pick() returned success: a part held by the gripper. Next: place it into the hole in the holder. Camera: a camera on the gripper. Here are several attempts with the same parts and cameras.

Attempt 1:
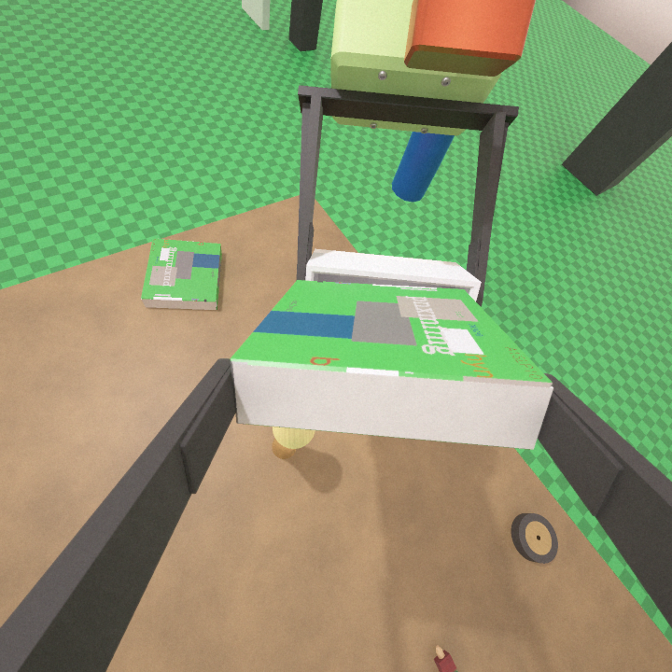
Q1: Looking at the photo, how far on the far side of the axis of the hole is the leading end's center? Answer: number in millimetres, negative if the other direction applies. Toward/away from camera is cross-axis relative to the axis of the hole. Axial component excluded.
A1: -4.4
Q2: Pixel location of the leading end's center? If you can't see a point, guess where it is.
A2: [377, 304]
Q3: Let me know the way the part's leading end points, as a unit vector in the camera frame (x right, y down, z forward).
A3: [0.10, -0.39, 0.92]

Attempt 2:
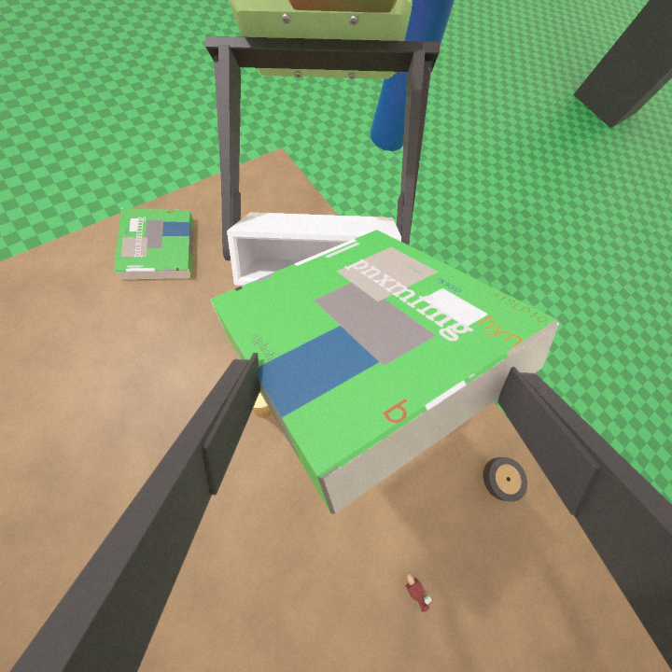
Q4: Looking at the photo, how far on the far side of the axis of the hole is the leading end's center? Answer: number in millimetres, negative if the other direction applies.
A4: -2.6
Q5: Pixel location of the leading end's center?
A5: [304, 280]
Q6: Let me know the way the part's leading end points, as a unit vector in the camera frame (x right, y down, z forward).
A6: [-0.52, -0.51, 0.69]

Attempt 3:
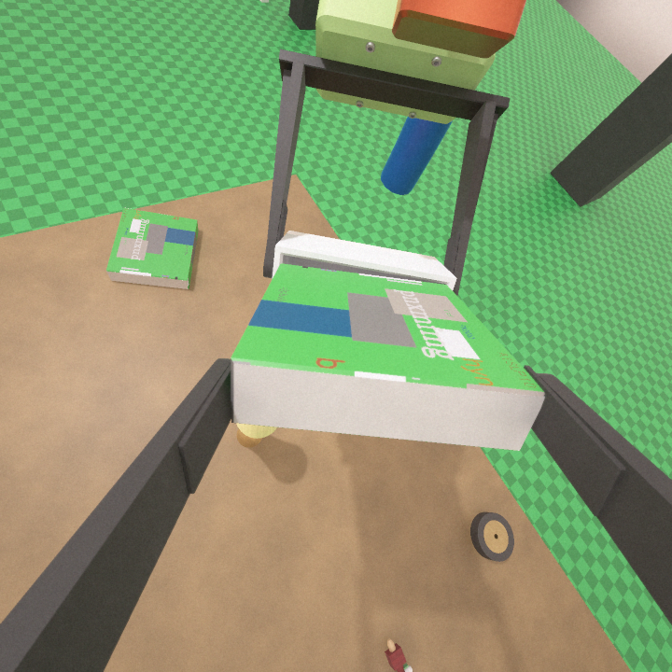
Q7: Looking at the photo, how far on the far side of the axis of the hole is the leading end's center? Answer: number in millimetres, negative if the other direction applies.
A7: 0.1
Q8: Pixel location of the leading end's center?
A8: [361, 293]
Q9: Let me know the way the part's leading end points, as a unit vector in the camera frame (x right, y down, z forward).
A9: [-0.01, -0.45, 0.89]

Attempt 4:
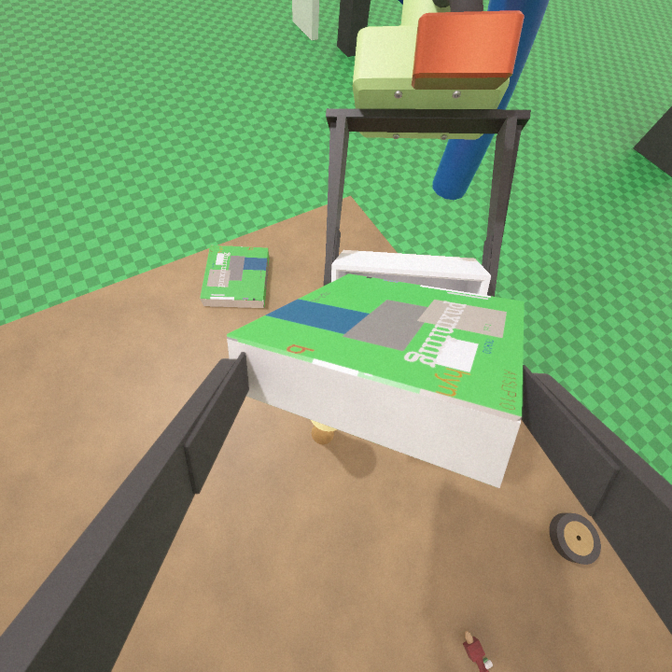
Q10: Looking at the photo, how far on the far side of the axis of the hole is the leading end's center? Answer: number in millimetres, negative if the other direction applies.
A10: -5.5
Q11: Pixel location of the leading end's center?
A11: [424, 306]
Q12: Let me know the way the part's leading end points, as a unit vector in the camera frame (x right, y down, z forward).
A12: [0.45, -0.36, 0.82]

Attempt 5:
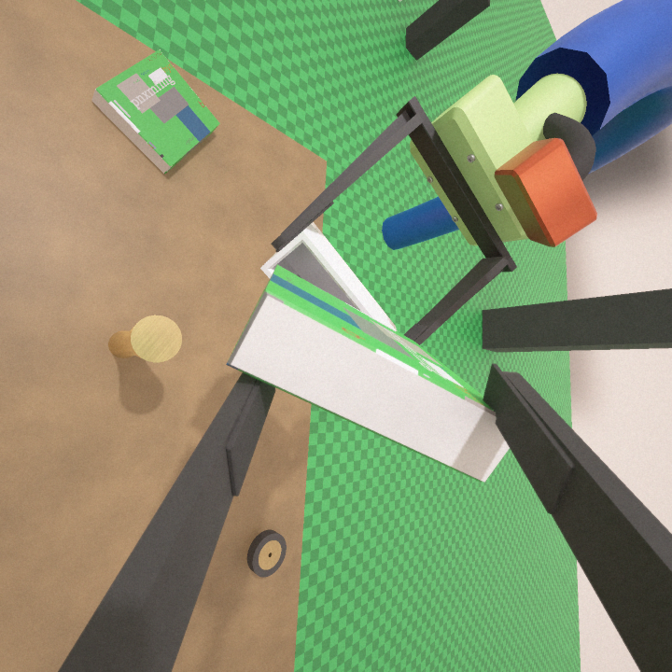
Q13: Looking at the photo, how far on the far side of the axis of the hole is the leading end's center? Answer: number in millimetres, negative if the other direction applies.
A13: -2.3
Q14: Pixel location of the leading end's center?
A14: [339, 322]
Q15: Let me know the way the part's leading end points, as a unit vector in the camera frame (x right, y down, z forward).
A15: [-0.13, -0.26, 0.96]

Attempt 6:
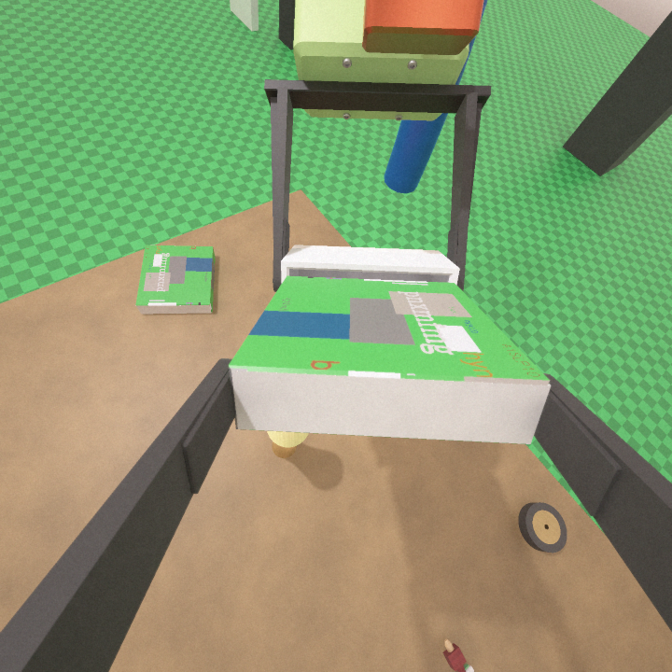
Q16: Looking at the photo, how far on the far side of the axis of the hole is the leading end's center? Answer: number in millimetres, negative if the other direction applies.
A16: 0.0
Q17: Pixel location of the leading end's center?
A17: [368, 299]
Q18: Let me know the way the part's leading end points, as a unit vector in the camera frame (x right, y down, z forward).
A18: [0.04, -0.42, 0.91]

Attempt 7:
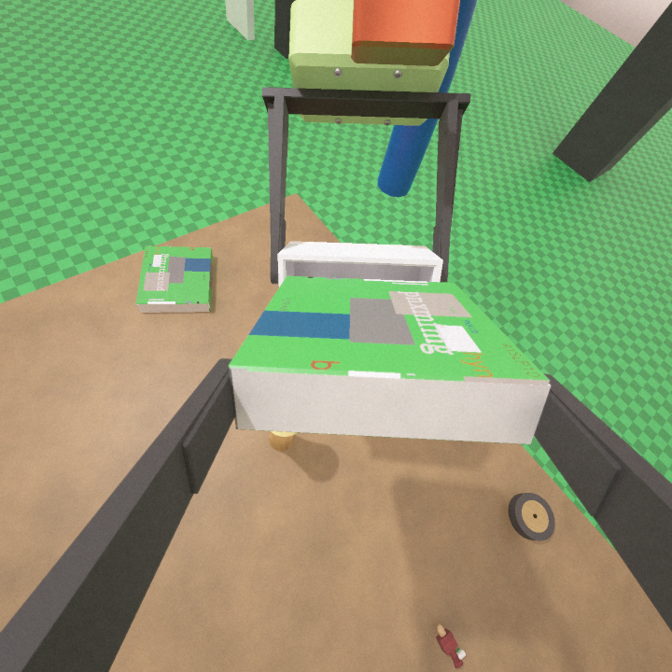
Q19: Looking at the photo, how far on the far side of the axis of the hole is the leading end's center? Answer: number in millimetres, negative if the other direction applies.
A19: 1.8
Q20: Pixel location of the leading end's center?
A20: [368, 299]
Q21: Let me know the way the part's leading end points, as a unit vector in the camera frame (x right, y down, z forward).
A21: [0.04, -0.42, 0.91]

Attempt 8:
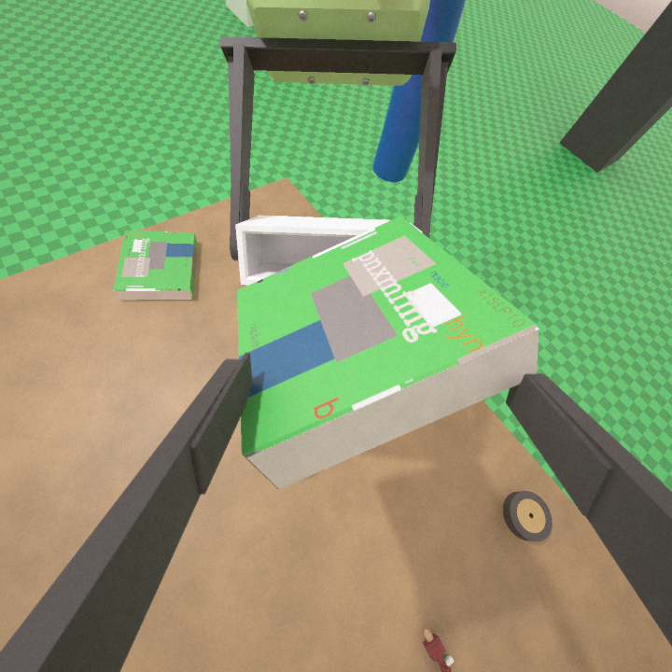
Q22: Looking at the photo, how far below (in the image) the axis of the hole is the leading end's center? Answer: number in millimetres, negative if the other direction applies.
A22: 3.1
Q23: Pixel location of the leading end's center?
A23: [325, 271]
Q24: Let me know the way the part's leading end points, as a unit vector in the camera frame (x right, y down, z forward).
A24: [-0.24, -0.58, 0.78]
